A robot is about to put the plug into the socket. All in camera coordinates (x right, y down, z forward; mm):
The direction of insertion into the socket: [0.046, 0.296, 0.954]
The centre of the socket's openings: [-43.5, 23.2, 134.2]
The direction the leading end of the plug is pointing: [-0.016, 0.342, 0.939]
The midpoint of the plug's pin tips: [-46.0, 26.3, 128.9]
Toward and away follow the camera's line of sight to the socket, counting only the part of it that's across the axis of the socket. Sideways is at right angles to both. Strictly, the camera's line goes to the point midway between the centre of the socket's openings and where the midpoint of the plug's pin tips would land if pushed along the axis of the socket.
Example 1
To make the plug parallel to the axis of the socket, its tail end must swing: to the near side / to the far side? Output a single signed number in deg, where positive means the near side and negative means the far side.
-3
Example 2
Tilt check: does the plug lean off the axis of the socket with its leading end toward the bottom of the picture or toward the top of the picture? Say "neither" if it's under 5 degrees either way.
neither
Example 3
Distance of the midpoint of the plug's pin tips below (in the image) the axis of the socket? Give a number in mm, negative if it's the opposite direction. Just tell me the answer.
5.1
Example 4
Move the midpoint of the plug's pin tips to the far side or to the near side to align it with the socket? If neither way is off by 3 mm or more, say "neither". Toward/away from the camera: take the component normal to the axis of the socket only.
neither
